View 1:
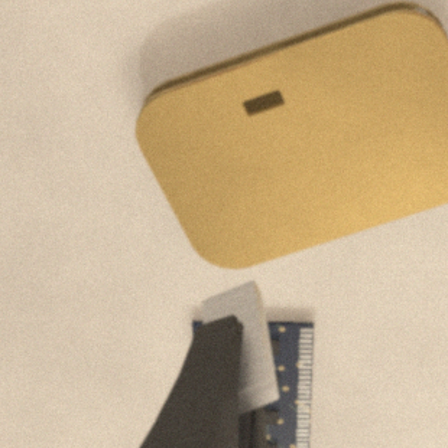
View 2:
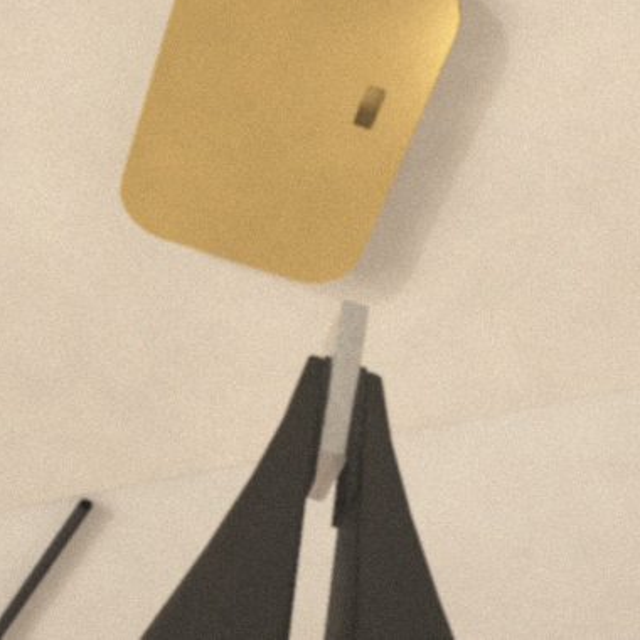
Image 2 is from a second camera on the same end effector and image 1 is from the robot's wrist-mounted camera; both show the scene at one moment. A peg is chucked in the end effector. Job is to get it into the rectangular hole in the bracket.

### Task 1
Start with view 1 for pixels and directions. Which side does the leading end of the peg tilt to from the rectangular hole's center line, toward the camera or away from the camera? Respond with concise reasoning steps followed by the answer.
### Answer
If it were straight, the peg would be seen about 36° from end-on
It's seen about 33° from end-on
Its rear end leans 36 - 33 = 3° toward the camera, so its leading end points away from the camera
Answer: Away
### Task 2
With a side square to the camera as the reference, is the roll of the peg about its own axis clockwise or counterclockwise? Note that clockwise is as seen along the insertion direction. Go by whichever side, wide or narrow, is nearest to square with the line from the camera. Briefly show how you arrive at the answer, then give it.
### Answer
Across its leading end, its midline runs from (205,309) to (258,288)
Square to the camera, that would run from (203,302) to (260,295)
So it's rolled about 18° counterclockwise
Answer: Counterclockwise
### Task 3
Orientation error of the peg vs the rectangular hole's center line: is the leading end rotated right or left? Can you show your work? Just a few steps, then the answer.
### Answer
Leading end at (232,299)
20 mm back along its center line: (240,370)
If it were straight, that would be at (222,376)
The difference has a component of 16.9 px right
At about 6.63 px/mm, that's 16.9 / 6.63 = 2.5 mm
Its rear end leans asin(2.5 / 20) = 7° that way, so its leading end points left
Answer: Left
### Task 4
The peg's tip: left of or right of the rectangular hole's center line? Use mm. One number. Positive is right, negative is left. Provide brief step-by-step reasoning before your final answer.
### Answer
Leading end at (232,299), rectangular hole at (263,103)
Gap along the axis ≈ 82.2 mm
Pushed straight in, it lands at (256,105)
Its miss has a component of 6.6 px left
Scale that way ≈ 4.04 px/mm
Offset = 6.6 / 4.04 = 1.6 mm
Answer: -1.6
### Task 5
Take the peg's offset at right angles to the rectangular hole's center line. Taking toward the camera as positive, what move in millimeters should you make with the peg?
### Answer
0.8 mm
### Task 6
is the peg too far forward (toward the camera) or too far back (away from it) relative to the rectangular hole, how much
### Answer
too far back, 0.8 mm
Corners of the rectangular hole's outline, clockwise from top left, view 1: (241,102), (279,89), (285,104), (248,117)
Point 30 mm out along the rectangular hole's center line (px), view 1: (257,157)
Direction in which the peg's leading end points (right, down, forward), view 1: [-0.19, -0.44, 0.88]
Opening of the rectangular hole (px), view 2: (369,107)
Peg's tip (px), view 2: (346,326)
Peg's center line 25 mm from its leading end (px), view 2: (322,461)
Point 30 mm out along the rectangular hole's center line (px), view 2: (361,171)
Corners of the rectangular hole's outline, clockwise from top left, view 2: (368,83), (387,90), (371,130), (352,123)
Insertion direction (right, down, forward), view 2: [-0.06, -0.49, 0.87]
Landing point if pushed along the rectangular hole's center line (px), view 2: (373,100)
